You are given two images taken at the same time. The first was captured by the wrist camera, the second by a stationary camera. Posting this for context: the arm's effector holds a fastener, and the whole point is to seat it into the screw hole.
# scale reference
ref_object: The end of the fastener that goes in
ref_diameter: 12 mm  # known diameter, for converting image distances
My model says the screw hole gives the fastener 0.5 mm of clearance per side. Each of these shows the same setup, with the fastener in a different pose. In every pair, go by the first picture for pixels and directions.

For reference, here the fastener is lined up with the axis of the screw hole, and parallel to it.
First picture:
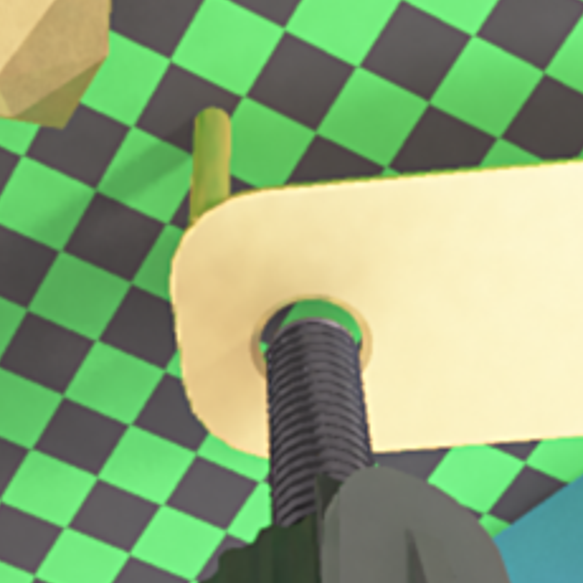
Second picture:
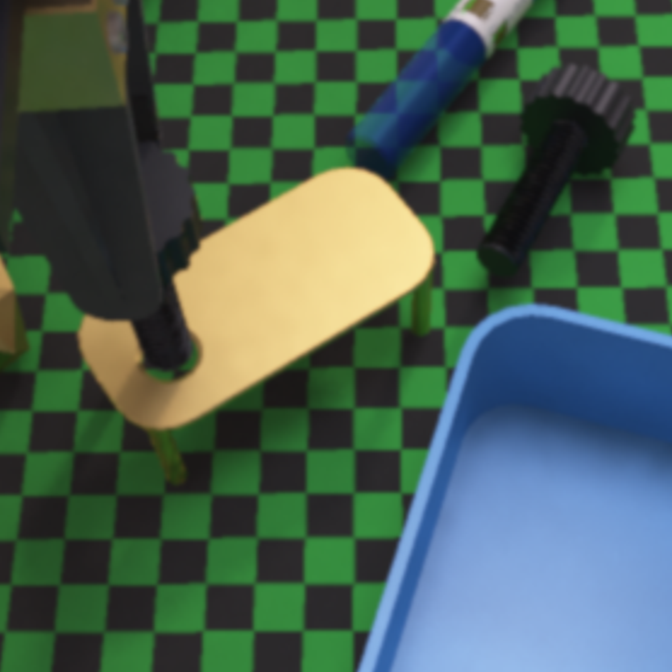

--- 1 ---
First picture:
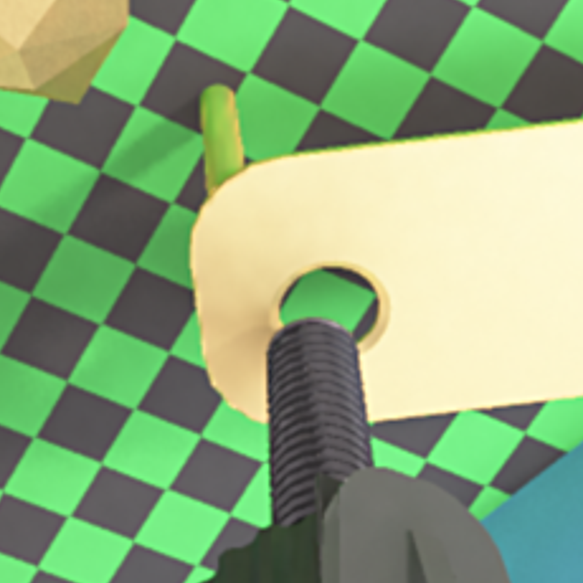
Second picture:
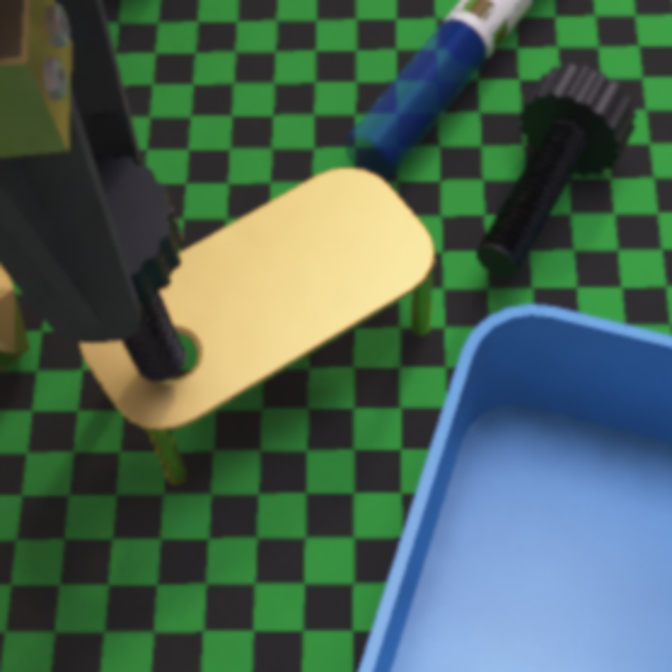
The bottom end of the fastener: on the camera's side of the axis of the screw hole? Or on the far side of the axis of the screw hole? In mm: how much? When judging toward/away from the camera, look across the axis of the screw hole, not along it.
Far side, 2 mm
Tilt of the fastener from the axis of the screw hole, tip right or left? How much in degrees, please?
Right, 3°
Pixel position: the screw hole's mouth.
x=330, y=313
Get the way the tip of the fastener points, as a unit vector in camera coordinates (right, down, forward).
[0.00, -0.40, 0.92]

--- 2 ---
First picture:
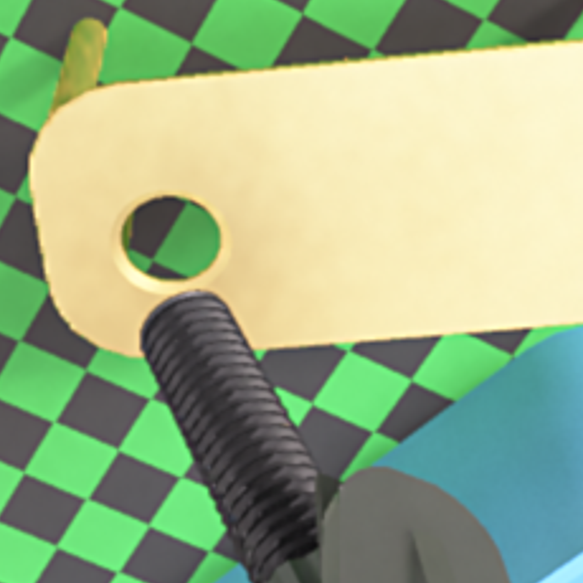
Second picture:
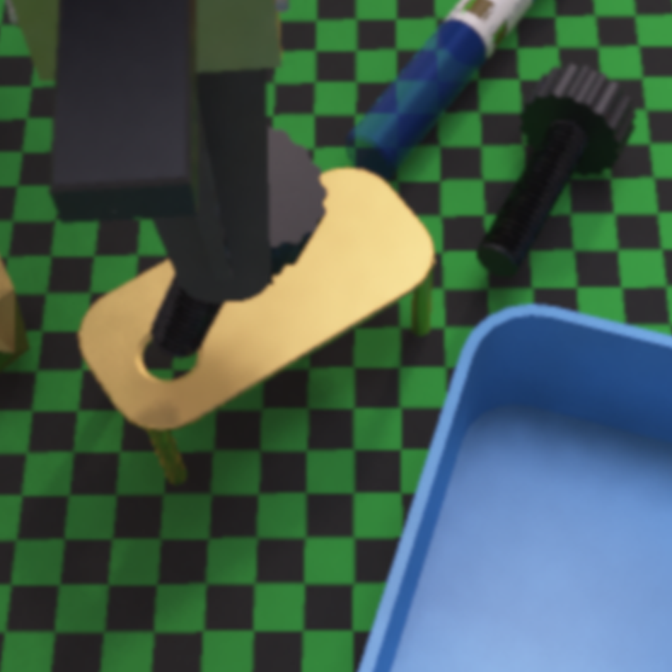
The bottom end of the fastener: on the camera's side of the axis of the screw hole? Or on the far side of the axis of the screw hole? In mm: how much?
Far side, 4 mm
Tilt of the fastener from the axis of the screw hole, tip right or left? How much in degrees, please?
Left, 23°
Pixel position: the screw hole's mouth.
x=170, y=242
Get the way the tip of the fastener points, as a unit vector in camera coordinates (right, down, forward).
[-0.37, -0.51, 0.78]

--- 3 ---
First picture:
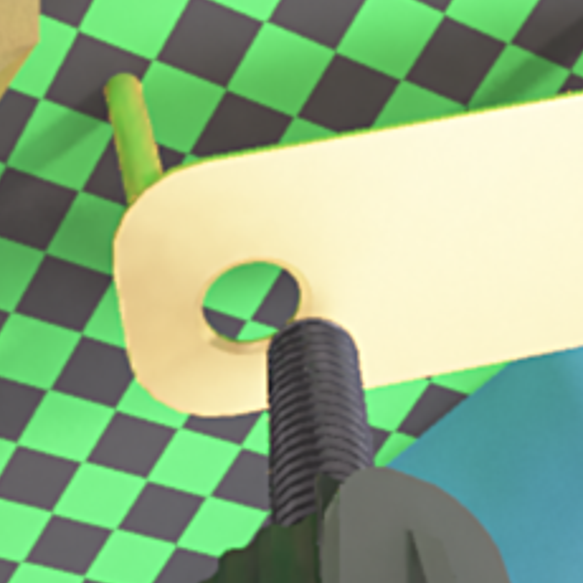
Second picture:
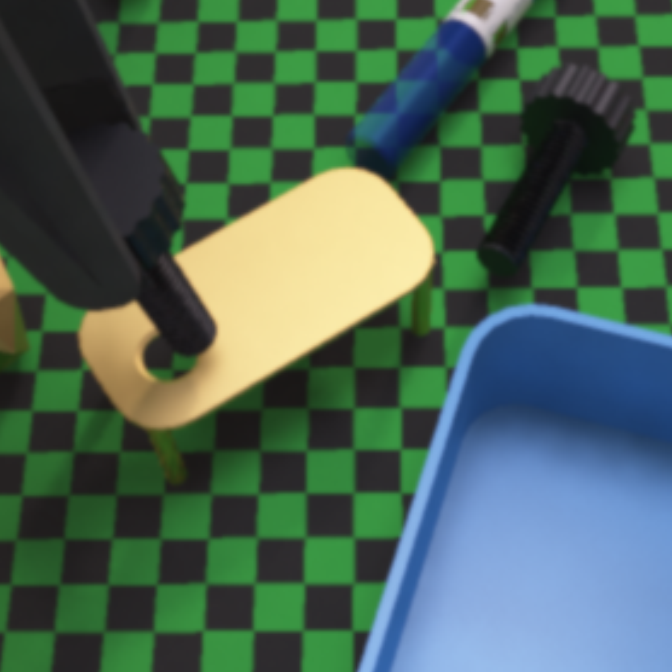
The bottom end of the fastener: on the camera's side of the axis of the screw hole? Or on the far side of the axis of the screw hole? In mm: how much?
Far side, 4 mm
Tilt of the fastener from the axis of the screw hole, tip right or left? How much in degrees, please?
Right, 9°
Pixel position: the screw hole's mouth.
x=253, y=306
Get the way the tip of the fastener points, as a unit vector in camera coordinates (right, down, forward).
[0.00, -0.40, 0.92]

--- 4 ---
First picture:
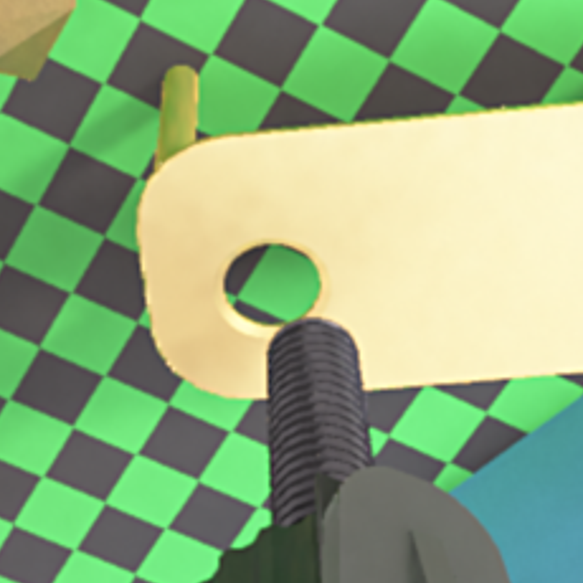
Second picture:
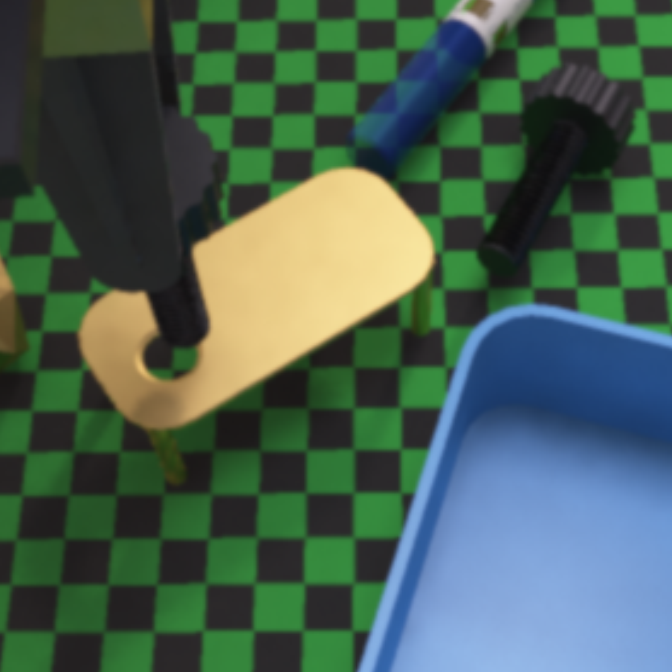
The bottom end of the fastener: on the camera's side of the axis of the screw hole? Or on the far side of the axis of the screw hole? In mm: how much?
Far side, 3 mm
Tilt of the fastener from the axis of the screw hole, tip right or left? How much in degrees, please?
0°
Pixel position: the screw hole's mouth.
x=272, y=288
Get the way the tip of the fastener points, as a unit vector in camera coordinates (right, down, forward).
[0.00, -0.40, 0.92]
